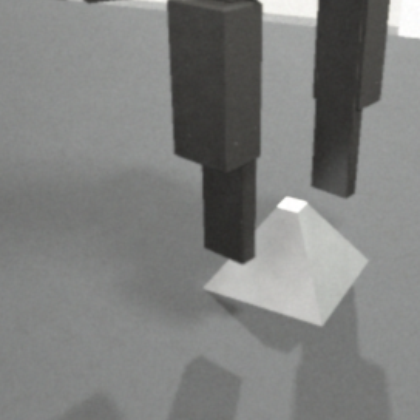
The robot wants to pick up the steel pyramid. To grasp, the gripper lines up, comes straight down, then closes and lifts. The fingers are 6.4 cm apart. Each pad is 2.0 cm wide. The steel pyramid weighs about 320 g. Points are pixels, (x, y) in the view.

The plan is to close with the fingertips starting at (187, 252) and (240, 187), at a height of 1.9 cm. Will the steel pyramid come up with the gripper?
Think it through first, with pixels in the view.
Way in: clear.
Between the pads: nothing. They close 0.9 cm to the side of it.
Answer: No.
